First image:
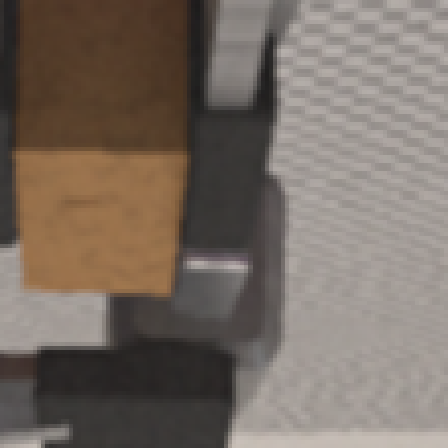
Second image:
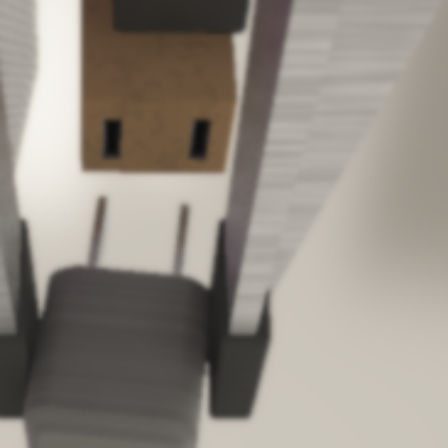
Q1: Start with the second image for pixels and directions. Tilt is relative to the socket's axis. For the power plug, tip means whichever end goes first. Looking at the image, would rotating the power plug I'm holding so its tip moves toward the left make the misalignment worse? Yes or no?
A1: No
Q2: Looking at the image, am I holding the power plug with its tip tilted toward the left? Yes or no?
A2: No
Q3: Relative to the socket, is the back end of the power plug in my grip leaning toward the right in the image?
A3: No
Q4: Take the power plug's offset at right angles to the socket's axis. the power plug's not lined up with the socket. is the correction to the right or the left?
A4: to the right
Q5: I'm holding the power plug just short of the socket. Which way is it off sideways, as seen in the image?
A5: Left.
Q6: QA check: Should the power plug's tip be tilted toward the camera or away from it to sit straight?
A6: The tip should be tilted 2° toward the camera.
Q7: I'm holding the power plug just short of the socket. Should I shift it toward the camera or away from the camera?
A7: I should shift it toward the camera.
